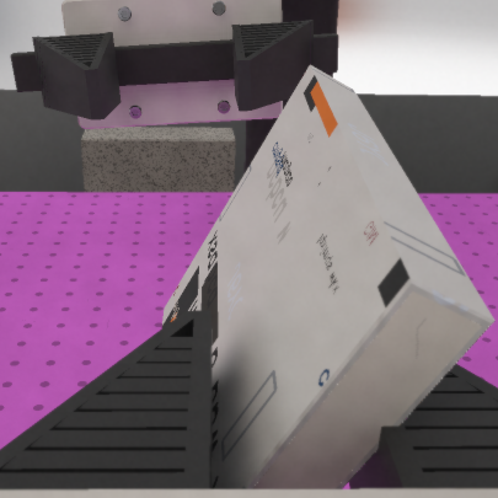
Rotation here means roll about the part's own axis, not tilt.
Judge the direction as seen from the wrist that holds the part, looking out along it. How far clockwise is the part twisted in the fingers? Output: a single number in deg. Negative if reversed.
29
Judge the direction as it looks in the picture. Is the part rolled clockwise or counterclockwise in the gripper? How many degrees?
clockwise, 29°
